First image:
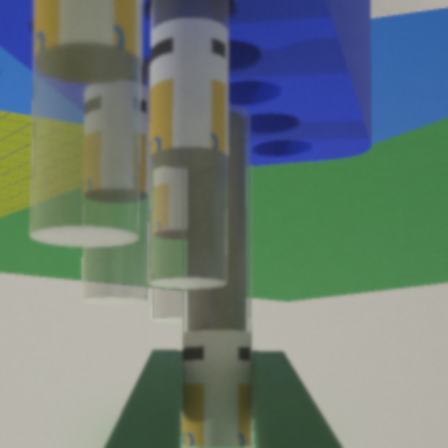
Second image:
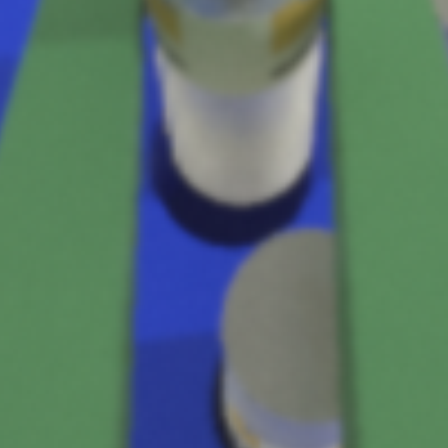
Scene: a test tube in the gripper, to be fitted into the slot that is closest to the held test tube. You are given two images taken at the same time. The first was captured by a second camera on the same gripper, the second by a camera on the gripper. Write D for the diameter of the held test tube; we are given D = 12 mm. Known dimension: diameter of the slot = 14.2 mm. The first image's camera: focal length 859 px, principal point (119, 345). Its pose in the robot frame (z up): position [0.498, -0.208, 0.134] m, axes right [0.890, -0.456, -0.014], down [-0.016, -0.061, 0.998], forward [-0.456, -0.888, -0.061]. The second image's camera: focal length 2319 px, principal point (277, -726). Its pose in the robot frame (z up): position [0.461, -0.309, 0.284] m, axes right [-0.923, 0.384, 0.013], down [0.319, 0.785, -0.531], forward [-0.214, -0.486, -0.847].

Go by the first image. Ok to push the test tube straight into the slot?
No. Move the test tube 1 mm right. Then guide it straight in.
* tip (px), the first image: (216, 113)
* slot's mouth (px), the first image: (221, 57)
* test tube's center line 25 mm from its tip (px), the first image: (216, 253)
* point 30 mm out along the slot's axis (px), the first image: (220, 224)
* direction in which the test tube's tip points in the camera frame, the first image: [0.00, -1.00, 0.06]
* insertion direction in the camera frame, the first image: [0.01, -1.00, 0.06]
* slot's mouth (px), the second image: (232, 159)
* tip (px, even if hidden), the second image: (241, 129)
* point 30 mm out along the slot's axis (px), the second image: (231, 77)
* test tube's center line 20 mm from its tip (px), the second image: (239, 71)
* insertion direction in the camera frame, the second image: [-0.01, 0.53, 0.85]
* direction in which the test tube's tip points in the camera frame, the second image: [0.00, 0.53, 0.85]
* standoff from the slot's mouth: 10 mm
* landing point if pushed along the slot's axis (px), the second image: (241, 154)
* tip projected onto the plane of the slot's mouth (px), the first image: (216, 58)
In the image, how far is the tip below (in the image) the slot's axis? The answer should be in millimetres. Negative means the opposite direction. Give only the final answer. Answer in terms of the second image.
0
